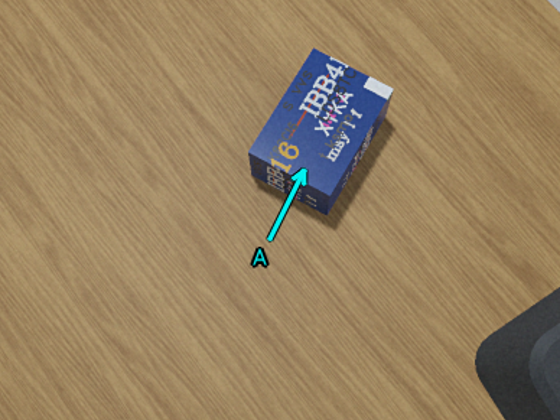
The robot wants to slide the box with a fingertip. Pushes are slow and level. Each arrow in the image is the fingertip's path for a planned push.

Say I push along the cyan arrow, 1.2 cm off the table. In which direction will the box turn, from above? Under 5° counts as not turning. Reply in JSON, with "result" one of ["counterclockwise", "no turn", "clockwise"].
{"result": "no turn"}
